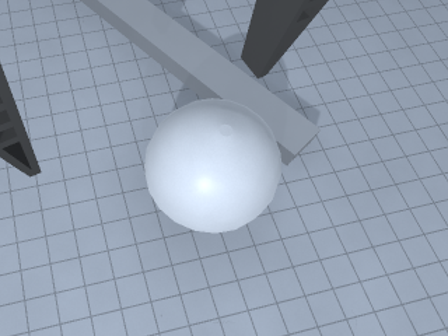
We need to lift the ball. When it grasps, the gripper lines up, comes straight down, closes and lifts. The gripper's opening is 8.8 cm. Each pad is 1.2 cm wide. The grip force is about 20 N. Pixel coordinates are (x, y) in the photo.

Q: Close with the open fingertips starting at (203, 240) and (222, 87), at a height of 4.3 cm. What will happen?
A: It's held firmly, and lifts cleanly.
